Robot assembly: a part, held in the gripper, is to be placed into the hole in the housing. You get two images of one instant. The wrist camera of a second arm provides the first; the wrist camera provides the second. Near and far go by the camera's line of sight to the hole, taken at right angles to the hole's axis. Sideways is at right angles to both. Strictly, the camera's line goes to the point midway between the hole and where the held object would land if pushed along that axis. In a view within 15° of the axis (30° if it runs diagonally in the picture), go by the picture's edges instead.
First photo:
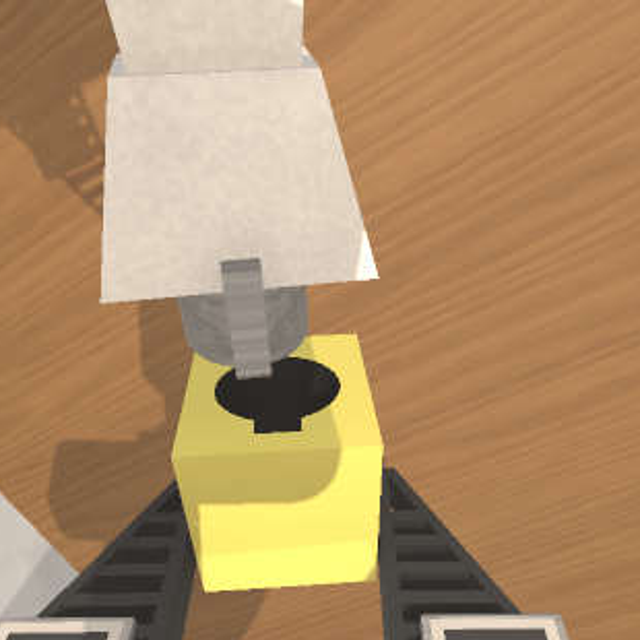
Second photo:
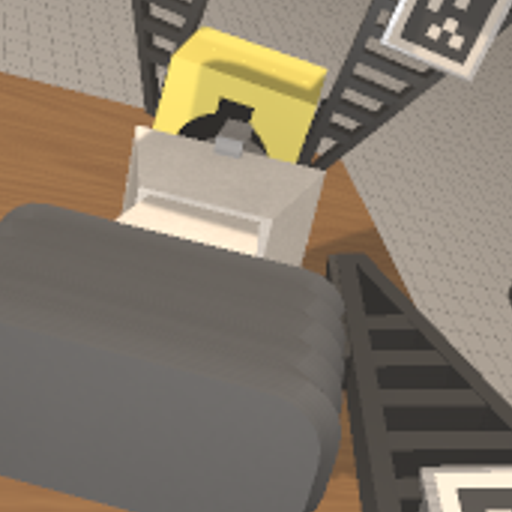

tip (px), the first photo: (247, 333)
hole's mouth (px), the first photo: (277, 386)
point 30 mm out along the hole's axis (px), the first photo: (254, 122)
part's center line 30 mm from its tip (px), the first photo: (208, 20)
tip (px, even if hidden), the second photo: (228, 181)
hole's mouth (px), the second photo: (218, 162)
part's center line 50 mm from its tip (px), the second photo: (158, 310)
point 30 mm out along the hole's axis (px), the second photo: (178, 237)
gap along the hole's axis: 0.008 m
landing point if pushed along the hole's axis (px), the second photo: (237, 163)
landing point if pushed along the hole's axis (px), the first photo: (254, 391)
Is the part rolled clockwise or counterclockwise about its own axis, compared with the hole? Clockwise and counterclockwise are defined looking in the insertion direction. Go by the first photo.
counterclockwise
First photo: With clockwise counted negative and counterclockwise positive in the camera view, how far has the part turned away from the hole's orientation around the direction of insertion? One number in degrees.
+6°
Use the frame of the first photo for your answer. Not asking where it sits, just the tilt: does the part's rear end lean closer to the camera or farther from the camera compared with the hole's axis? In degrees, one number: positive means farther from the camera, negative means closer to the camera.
-6
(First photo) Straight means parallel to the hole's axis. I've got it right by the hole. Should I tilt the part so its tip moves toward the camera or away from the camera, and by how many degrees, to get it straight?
Tip toward the camera, 6°
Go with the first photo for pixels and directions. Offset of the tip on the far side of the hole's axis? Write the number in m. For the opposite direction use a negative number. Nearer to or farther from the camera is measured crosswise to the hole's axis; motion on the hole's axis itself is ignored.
-0.001
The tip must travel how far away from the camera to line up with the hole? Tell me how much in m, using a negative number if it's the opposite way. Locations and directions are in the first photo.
0.001
